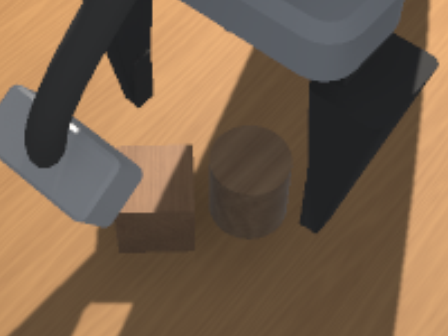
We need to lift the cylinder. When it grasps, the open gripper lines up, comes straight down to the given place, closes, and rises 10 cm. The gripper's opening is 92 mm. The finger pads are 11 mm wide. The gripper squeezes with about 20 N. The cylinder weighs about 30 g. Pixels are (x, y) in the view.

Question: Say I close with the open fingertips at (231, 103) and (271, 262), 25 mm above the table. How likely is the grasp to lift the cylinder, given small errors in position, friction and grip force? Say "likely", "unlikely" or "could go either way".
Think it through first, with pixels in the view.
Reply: Way in: clear.
The fingers overlap it by 15 mm from their tips.
Width at the pads: 38 mm
Once gripped, the pads press on it head-on.
Weight: about 30 g
Center of mass: (249, 182), 1 mm horizontally from the middle of where it's gripped
The pads can hold that.
Answer: likely
